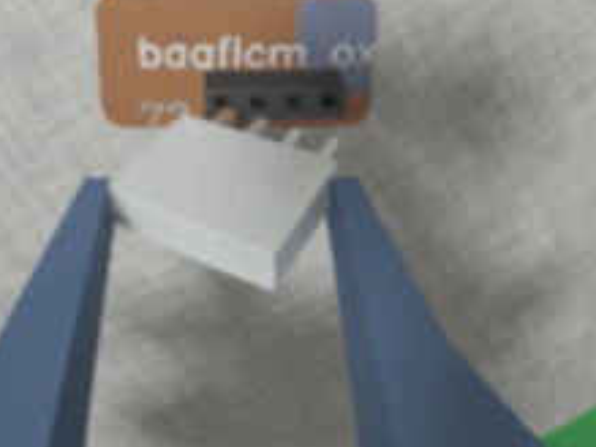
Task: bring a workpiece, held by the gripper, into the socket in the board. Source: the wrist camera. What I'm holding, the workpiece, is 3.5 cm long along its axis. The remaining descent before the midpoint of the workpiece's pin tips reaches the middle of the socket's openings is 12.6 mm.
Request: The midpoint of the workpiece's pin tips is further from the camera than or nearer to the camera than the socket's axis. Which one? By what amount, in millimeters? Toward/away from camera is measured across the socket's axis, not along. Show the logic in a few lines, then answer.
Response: Leading end at [281, 128], socket at [275, 103]
Gap along the axis ≈ 12.6 mm
Pushed straight in, it lands at [275, 103]
Its miss has a component of 0.2 px further from the camera
Scale that way ≈ 4.04 px/mm
Offset = 0.2 / 4.04 = 0.0 mm
Answer: 0.0 mm
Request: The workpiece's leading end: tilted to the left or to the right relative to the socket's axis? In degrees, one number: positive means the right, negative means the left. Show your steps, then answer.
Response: Leading end at [281, 128]
30 mm back along its center line: [200, 219]
If it were straight, that would be at [297, 211]
The difference has a component of 99.3 px to the left
At about 6.1 px/mm, that's 99.3 / 6.1 = 16.3 mm
Its back end leans asin(16.3 / 30) = 33° that way, so its leading end points to the right
Answer: 33
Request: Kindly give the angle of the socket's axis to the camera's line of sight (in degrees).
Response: 25
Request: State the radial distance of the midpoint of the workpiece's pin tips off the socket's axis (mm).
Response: 0.1
